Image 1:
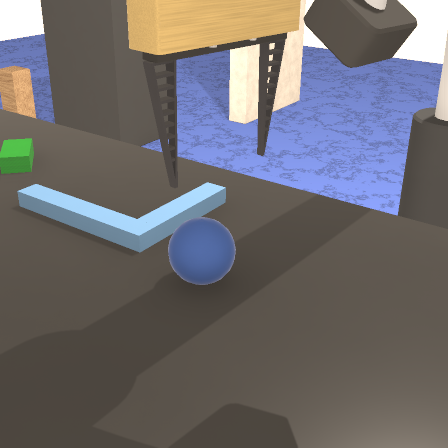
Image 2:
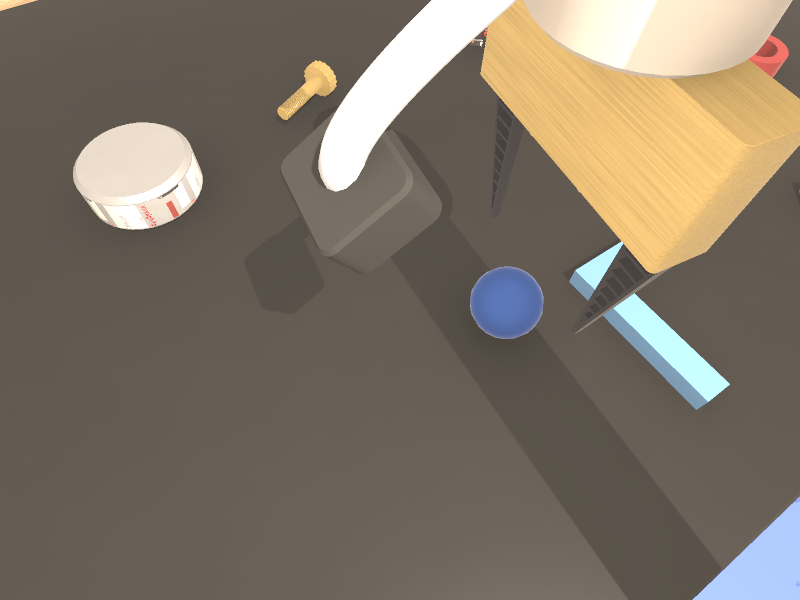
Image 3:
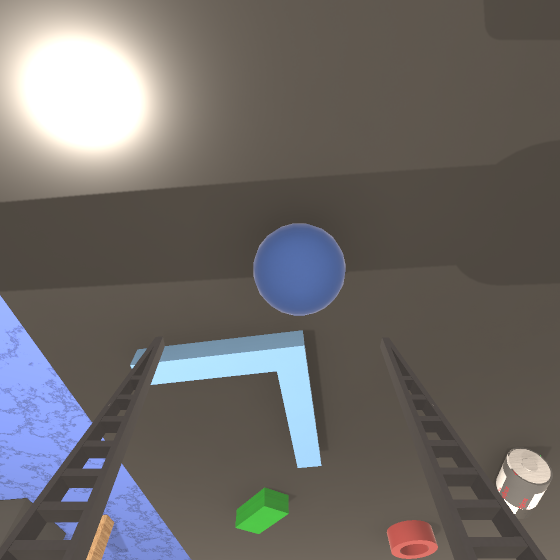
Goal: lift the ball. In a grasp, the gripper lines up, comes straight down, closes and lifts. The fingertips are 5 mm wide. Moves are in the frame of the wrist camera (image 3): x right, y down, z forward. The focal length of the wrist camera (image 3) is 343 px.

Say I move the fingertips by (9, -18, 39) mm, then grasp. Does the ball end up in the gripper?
No.

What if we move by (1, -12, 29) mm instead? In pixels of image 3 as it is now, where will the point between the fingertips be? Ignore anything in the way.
(277, 303)

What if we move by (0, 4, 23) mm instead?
(274, 342)

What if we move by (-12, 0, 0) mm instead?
(241, 341)
